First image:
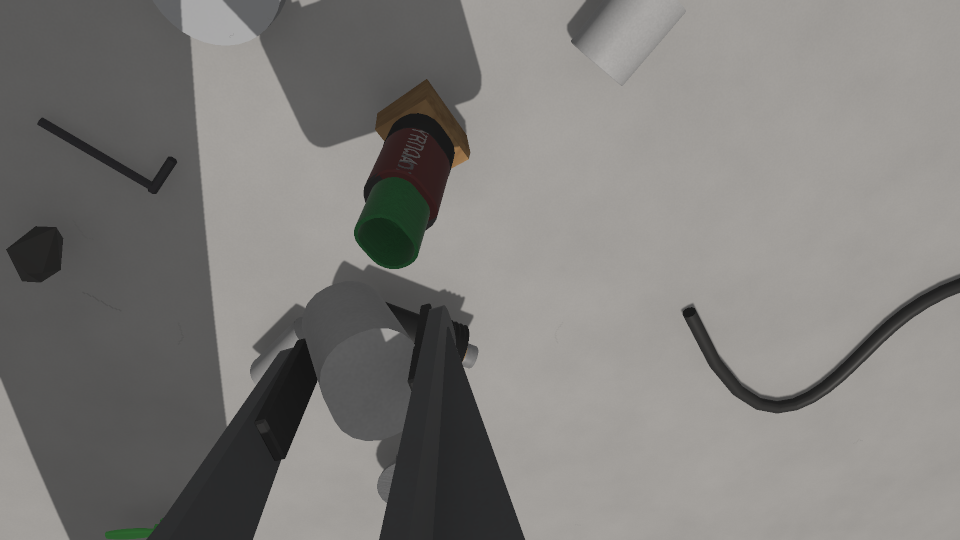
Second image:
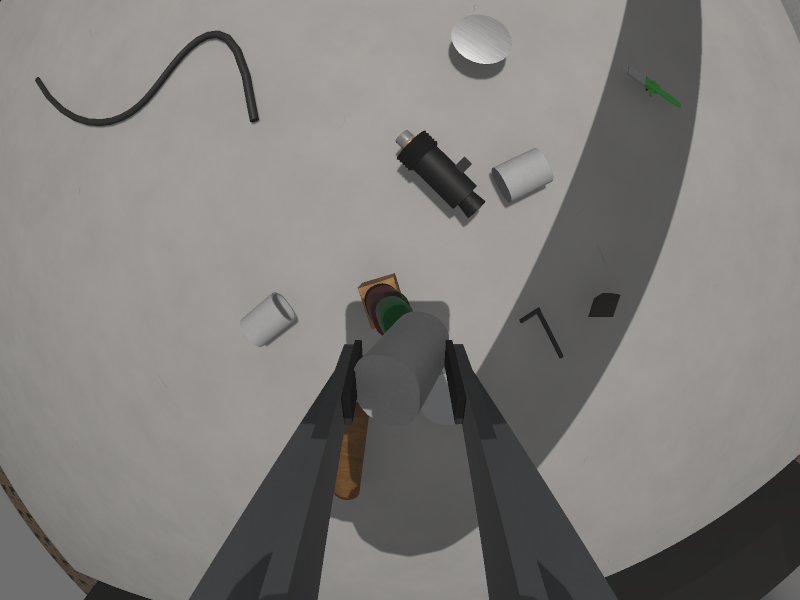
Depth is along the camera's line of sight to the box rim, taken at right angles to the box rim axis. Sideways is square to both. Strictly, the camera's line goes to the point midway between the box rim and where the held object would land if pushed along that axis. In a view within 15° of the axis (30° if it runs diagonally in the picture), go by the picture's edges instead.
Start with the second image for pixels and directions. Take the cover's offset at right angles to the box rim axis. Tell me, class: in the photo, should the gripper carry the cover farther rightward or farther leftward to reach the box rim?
It should carry it farther leftward.
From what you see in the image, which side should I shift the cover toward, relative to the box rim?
The left
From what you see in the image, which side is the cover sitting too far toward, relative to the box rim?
The right
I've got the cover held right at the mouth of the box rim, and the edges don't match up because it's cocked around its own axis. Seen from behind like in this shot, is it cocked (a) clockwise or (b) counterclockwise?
a
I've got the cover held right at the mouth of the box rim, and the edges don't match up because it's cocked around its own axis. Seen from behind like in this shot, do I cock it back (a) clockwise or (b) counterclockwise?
b
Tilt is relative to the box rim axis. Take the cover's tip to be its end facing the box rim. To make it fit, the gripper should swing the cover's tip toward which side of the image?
Left
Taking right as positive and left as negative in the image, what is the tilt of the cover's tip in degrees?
32°
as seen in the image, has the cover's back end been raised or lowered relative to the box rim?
it's been lowered.
